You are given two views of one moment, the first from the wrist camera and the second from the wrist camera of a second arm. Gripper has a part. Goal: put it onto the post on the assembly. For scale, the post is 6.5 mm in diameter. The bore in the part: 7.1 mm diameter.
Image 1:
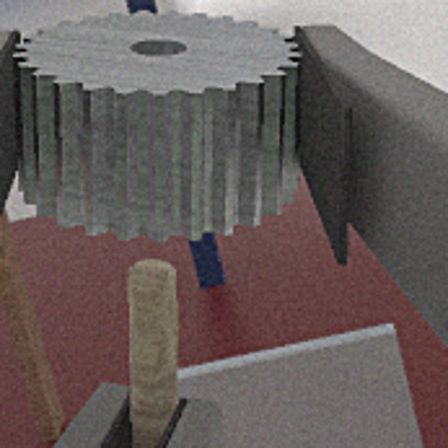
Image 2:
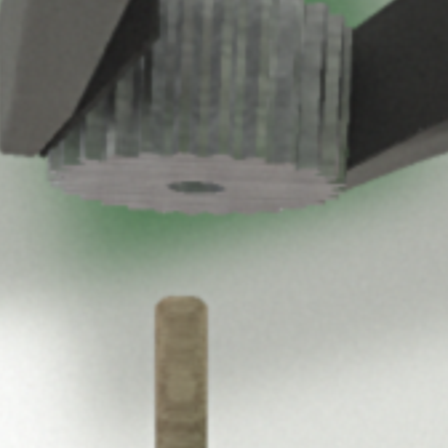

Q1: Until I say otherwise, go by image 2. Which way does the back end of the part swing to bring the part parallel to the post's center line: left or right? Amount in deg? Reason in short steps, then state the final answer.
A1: Leading end at (196, 187)
10 mm back along its center line: (199, 103)
If it were straight, that would be at (196, 104)
The difference has a component of 3.2 px right
At about 8.24 px/mm, that's 3.2 / 8.24 = 0.4 mm
Its back end leans asin(0.4 / 10) = 2° that way, so its leading end points left
Answer: Left, 2 degrees

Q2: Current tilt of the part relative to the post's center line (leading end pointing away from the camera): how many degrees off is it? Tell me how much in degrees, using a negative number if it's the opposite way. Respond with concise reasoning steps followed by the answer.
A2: Leading end at (196, 187)
10 mm back along its center line: (199, 103)
If it were straight, that would be at (196, 104)
The difference has a component of 1.7 px toward the camera
At about 2.78 px/mm, that's 1.7 / 2.78 = 0.6 mm
Its back end leans asin(0.6 / 10) = 3° that way, so its leading end points away from the camera
Answer: 3

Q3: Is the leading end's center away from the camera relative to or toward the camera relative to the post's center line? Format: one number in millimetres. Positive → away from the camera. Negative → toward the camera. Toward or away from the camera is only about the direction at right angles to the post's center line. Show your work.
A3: Image 2: leading end at (196, 187), post at (181, 299)
Image 1: leading end at (158, 179), post at (152, 266)
Let g be the gap along the axis, d the offset away from image 2's camera, and s the offset to the right in image 2
s ≈ 1.8 mm
In image 2 it looks 13.3 mm out along the axis: 0.99 g - 0.17 d = 13.3
In image 1 it looks 11.1 mm out along the axis: 0.92 g + 0.37 d - 0.15 s = 11.1
Solving: g = 13.1 mm, d = -1.9 mm
Answer: -1.9
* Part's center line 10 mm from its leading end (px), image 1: (158, 107)
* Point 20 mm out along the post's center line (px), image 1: (149, 124)
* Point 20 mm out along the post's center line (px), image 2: (181, 136)
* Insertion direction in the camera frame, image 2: [0.00, 1.00, 0.03]
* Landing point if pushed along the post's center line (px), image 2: (196, 296)
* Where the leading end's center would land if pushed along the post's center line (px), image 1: (159, 273)
